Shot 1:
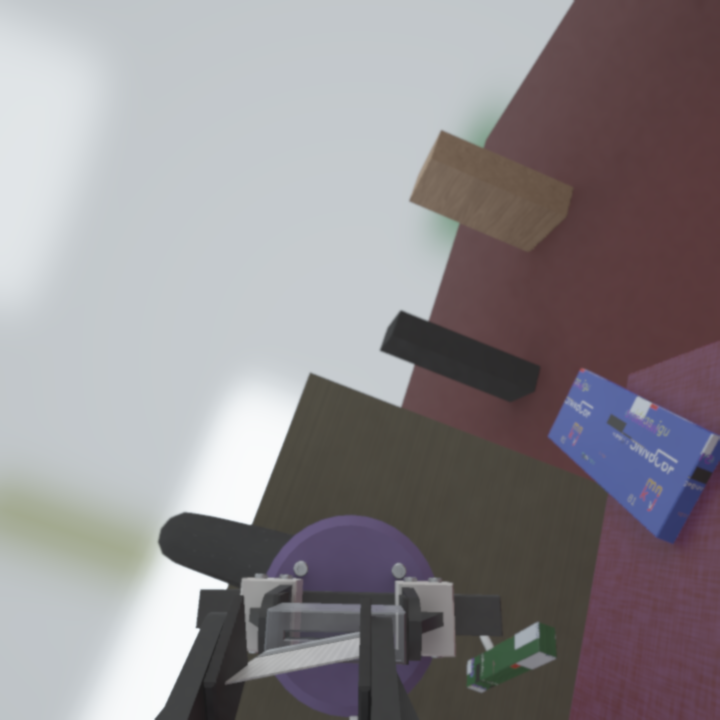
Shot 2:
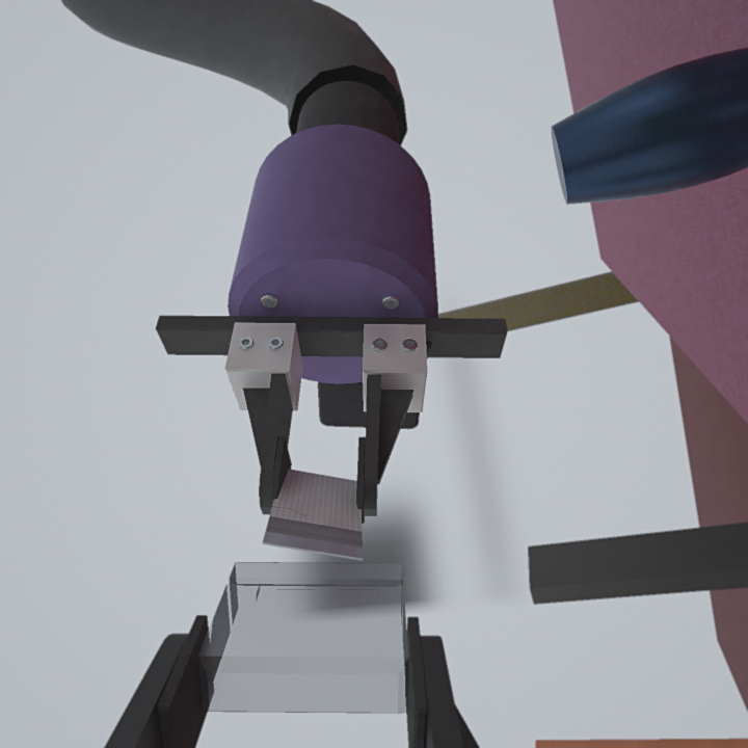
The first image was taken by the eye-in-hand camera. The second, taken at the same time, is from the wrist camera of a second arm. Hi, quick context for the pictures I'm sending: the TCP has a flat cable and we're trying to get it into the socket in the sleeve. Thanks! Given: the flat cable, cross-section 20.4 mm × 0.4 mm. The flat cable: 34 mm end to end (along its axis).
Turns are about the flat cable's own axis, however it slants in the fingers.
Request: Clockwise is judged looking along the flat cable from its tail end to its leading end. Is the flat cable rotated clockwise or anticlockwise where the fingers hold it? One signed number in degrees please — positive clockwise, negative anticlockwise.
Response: -11.5
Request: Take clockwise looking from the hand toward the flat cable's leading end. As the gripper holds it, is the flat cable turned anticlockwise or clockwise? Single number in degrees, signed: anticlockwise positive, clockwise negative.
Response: 11.5
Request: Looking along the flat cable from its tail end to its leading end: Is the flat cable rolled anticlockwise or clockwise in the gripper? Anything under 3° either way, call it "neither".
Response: anticlockwise
